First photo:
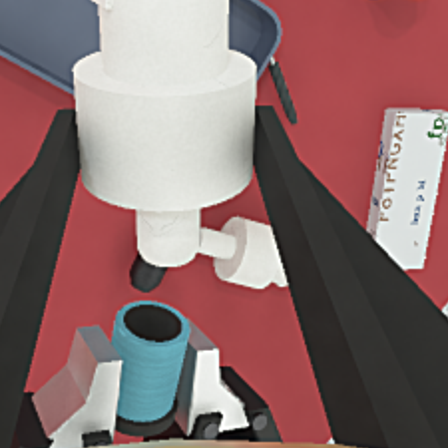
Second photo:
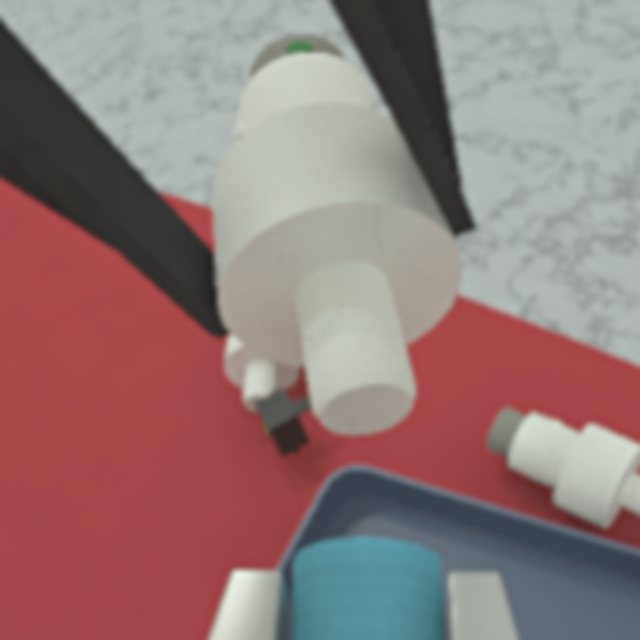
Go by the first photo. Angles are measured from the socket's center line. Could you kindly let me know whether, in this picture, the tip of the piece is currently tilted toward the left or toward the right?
The tip is tilted toward the right.
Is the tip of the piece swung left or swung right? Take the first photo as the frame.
It's swung right.
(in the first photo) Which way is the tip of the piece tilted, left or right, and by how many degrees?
Right, 11.2 degrees
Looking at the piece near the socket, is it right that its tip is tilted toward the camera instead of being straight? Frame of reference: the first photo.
No
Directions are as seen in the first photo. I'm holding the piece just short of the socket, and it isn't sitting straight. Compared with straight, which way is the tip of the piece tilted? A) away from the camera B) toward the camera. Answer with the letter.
A
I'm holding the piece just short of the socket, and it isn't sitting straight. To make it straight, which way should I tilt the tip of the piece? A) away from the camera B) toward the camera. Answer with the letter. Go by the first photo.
B
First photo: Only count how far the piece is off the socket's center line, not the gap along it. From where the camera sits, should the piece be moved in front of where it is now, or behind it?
behind
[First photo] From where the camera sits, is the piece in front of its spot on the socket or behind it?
in front
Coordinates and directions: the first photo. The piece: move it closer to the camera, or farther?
Farther
